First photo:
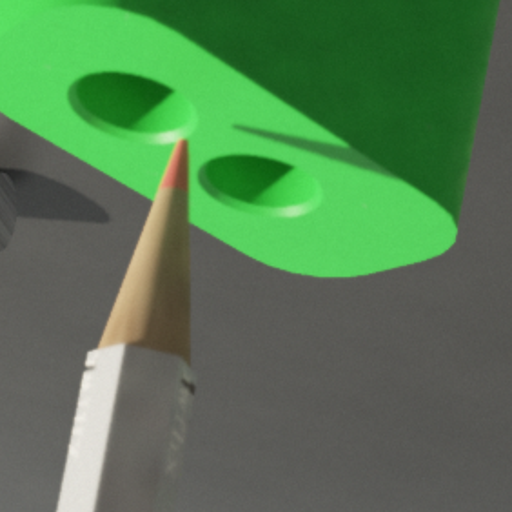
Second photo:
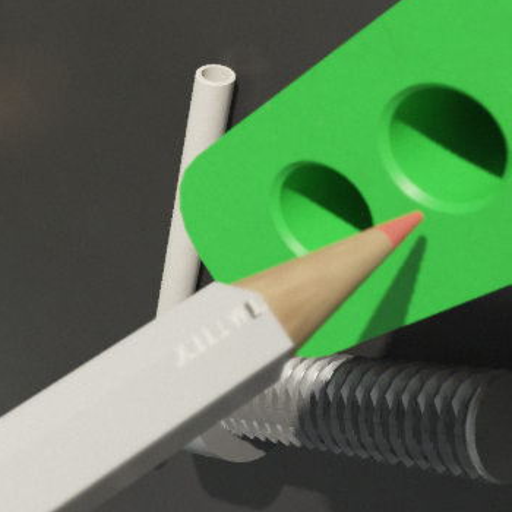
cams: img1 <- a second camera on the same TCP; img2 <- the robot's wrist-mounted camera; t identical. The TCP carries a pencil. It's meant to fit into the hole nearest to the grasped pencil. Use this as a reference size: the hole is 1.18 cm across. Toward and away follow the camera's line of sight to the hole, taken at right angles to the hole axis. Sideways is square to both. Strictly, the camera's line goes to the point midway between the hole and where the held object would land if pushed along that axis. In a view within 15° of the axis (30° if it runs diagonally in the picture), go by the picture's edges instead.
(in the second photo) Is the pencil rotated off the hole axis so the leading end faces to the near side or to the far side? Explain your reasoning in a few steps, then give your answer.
If it were straight, the pencil would be seen about 43° from end-on
It's seen about 46° from end-on
Its rear end leans 46 - 43 = 3° to the far side, so its leading end points to the near side
Answer: Near side
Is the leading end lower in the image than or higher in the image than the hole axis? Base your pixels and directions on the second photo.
Lower
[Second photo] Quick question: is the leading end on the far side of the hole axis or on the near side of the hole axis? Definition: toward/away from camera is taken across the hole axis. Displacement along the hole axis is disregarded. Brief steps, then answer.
The second photo: leading end at [418, 216], hole at [440, 149]
The first photo: leading end at [183, 140], hole at [131, 108]
Let g be the gap along the axis, d the offset away from the second photo's camera, and s the offset downward in the second photo
s ≈ 4.3 mm
In the second photo it looks 4.9 mm out along the axis: 0.65 g + 0.76 d - 0.02 s = 4.9
In the first photo it looks 5.7 mm across the axis (right is positive): 0.88 d + 0.48 s = 5.7
Solving: g = 2.8 mm, d = 4.1 mm
Answer: Far side
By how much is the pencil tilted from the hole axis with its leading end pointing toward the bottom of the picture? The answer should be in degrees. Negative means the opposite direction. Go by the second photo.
-1
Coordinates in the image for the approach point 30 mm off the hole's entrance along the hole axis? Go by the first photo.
[56, 388]
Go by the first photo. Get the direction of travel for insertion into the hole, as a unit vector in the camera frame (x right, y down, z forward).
[0.26, -0.92, 0.29]
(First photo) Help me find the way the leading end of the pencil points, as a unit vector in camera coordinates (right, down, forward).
[0.20, -0.94, 0.28]
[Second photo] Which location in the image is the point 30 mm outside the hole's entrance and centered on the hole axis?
[217, 283]
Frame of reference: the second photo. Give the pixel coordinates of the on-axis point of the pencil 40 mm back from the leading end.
[105, 424]
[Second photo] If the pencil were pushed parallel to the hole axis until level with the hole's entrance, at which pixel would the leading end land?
[437, 204]
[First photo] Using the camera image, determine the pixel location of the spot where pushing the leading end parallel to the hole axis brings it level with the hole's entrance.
[190, 114]
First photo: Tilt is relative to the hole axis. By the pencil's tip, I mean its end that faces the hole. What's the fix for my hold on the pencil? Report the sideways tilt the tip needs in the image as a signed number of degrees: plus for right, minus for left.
4°
